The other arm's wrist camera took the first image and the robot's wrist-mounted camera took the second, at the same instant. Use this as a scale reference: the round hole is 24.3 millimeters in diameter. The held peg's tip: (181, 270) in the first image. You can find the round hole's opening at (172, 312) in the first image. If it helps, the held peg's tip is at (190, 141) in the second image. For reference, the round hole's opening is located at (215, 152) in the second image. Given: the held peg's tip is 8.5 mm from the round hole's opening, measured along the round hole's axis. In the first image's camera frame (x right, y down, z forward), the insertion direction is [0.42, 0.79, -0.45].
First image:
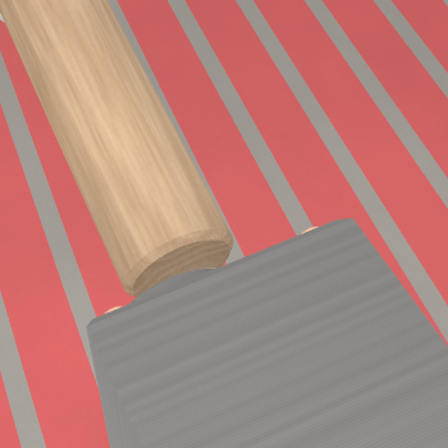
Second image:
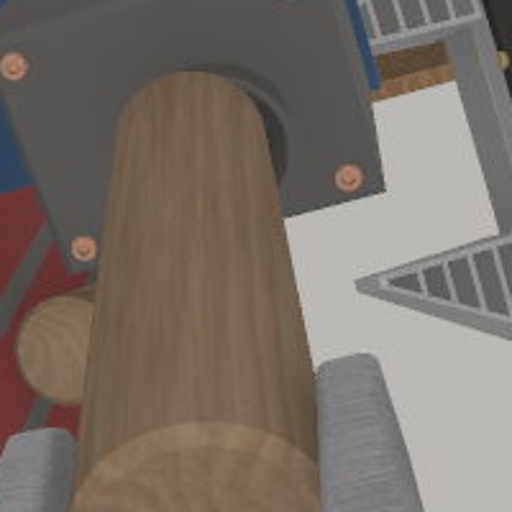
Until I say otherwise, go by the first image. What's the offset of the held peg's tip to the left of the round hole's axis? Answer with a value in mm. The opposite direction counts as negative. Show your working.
Tip at (181, 270), round hole at (172, 312)
Gap along the axis ≈ 8.5 mm
Pushed straight in, it lands at (201, 304)
Its miss has a component of 29.0 px to the right
Scale that way ≈ 5.21 px/mm
Offset = 29.0 / 5.21 = 5.6 mm
So: -5.6
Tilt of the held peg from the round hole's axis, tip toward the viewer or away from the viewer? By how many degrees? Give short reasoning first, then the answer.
Tip at (181, 270)
50 mm back along its center line: (92, 86)
If it were straight, that would be at (86, 104)
The difference has a component of 13.0 px toward the viewer
At about 3.13 px/mm, that's 13.0 / 3.13 = 4.2 mm
Its rear end leans asin(4.2 / 50) = 5° that way, so its tip points away from the viewer
So: Away, 5 deg
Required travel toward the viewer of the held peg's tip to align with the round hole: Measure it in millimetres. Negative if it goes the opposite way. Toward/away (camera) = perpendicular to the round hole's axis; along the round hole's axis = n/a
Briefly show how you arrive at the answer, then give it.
The first image: tip at (181, 270), round hole at (172, 312)
The second image: tip at (190, 141), round hole at (215, 152)
Let g be the gap along the axis, d the offset away from the first image's camera, and s the offset to the right in the first image
s ≈ 5.6 mm
In the first image it looks 6.3 mm out along the axis: 0.9 g - 0.43 d + 0.01 s = 6.3
In the second image it looks -4.1 mm across the axis (right is positive): -0.99 d - 0.17 s = -4.1
Solving: g = 8.5 mm, d = 3.2 mm
So: +3.2
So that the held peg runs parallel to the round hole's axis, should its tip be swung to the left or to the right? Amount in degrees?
Right, 3 deg
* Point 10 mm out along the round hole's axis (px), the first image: (150, 272)
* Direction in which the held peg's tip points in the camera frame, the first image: [0.39, 0.84, -0.37]
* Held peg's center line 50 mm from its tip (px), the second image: (195, 269)
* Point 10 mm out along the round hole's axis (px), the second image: (212, 176)
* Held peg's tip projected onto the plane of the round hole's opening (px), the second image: (194, 122)
